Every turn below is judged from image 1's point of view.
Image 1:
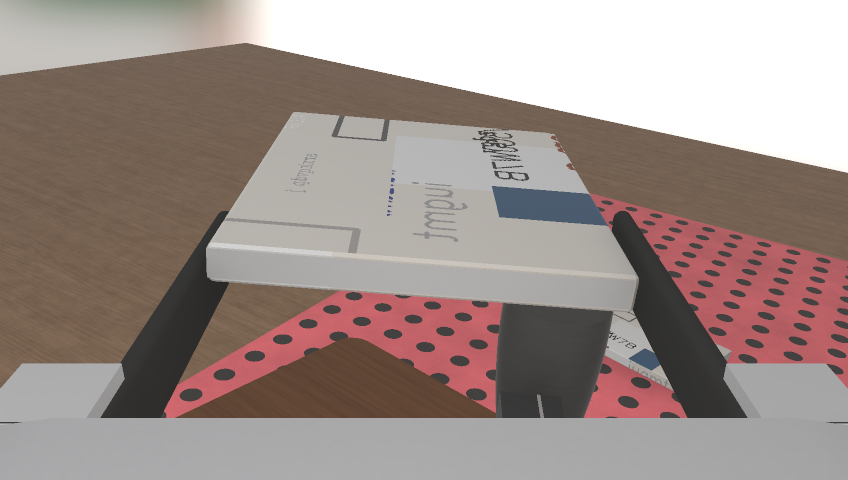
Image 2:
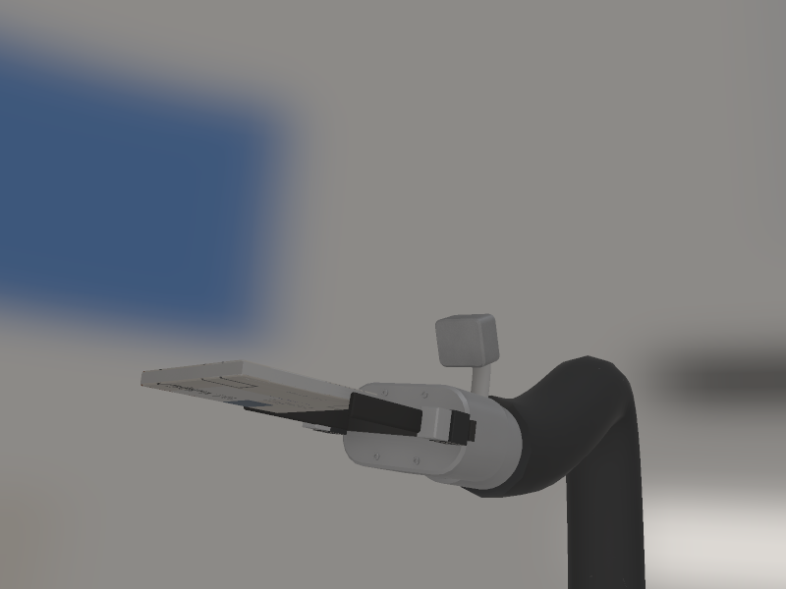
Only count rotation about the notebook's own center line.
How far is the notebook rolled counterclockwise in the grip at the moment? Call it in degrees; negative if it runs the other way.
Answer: -5
